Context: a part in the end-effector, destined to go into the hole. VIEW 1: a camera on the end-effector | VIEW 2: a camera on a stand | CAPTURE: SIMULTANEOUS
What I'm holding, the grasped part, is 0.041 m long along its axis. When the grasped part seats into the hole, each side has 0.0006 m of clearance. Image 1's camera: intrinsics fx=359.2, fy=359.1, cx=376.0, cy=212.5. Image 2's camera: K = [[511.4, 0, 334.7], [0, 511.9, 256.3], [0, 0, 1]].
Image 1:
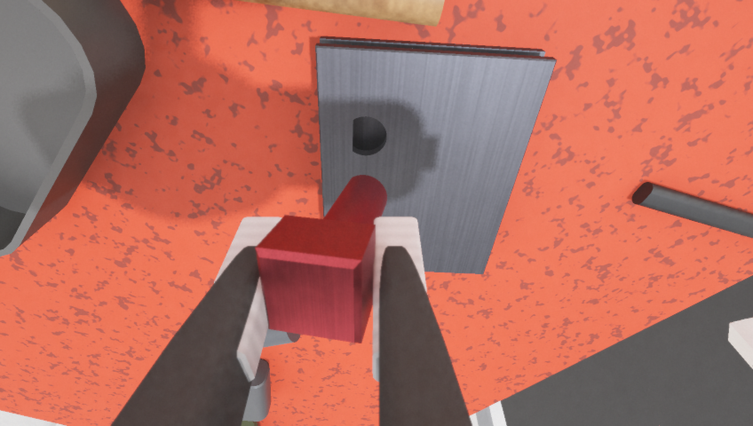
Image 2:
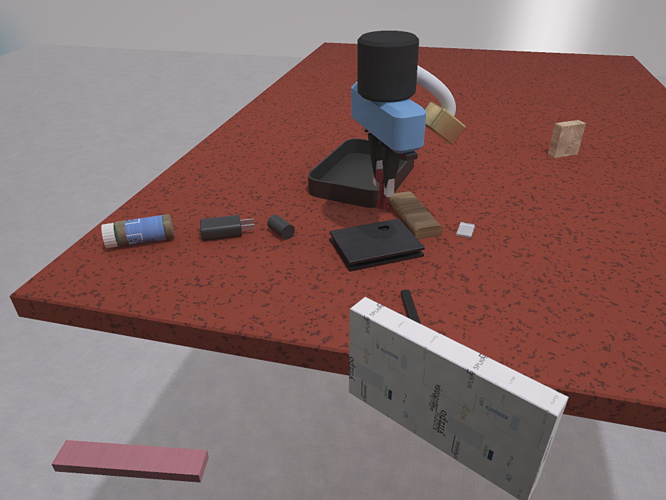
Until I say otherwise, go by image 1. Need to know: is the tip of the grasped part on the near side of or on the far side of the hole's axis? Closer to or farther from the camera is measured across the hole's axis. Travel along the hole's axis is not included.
Far side
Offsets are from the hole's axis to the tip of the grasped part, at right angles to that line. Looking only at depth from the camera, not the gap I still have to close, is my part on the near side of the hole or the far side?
It's on the far side.
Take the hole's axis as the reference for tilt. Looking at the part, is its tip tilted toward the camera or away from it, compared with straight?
away
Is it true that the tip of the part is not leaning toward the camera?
Yes
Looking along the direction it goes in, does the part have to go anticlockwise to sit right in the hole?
No
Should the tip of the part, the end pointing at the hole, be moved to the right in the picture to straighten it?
No
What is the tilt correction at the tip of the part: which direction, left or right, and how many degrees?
Left, 11°
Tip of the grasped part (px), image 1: [364, 196]
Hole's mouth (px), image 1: [365, 136]
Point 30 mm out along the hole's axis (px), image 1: [361, 191]
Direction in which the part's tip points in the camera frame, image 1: [0.18, -0.44, 0.88]
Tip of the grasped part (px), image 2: [381, 207]
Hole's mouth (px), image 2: [383, 227]
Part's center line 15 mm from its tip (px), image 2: [383, 194]
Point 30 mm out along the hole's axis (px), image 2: [385, 204]
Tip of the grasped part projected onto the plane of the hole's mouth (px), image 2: [380, 228]
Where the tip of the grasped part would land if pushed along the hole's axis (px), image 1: [367, 148]
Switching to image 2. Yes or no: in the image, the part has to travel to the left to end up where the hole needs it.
No
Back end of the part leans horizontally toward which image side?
Right
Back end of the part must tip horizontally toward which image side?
Left
